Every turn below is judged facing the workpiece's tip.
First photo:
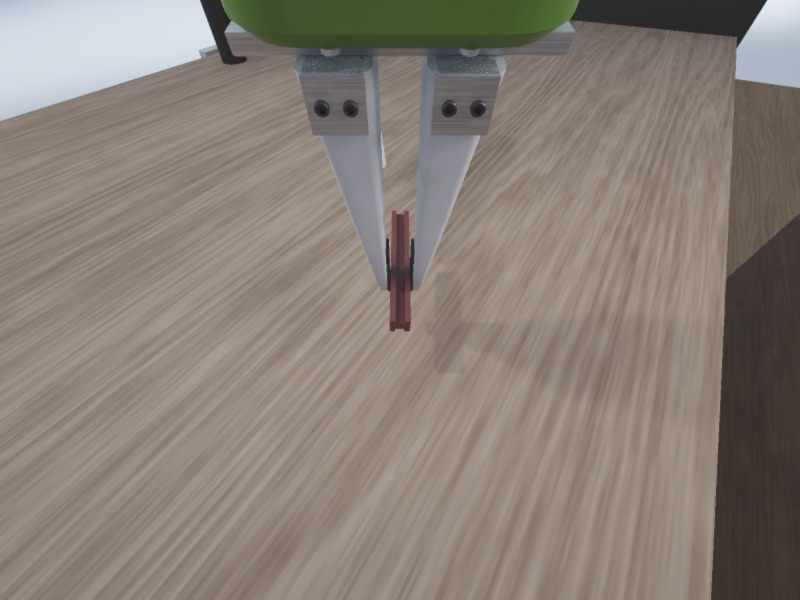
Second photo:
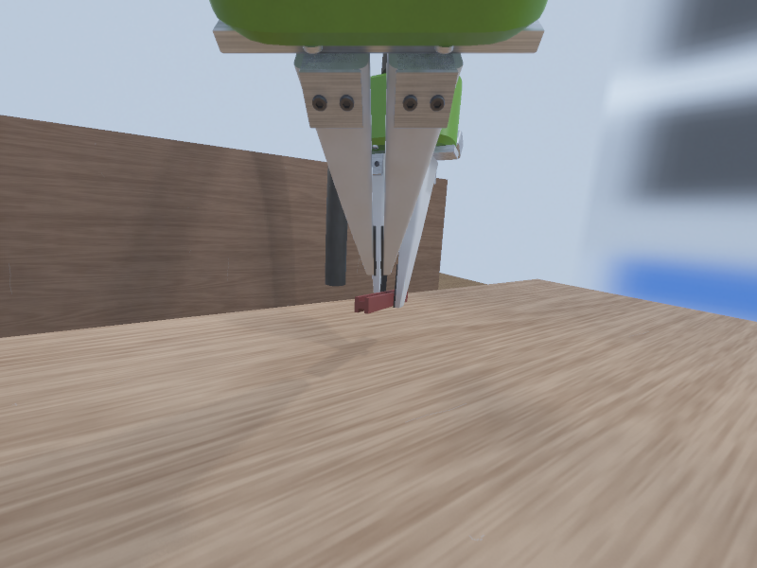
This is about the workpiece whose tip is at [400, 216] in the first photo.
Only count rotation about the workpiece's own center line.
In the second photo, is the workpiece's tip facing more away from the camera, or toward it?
Toward
